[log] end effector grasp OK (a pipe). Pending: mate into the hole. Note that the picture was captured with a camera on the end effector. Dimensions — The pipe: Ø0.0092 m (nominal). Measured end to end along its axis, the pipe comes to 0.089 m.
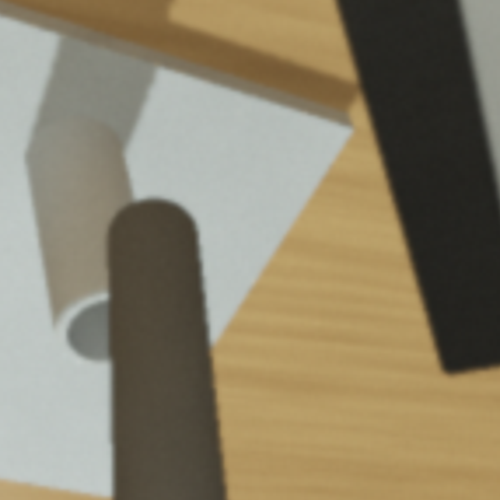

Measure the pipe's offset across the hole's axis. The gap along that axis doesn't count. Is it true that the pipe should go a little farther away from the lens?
Yes
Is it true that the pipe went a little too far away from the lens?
No
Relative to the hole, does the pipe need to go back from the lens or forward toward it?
Back from the lens, 13 mm.
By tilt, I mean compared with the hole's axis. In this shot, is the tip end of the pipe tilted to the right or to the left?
It's tilted to the right.
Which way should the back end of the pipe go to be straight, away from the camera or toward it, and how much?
Away from the camera, 11 degrees.
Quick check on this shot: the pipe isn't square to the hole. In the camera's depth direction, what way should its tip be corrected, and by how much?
Toward the camera, 11°
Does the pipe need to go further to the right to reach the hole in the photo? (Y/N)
N
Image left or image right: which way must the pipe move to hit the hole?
Image left
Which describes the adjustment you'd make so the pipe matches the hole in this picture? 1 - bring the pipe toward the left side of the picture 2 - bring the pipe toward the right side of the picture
1
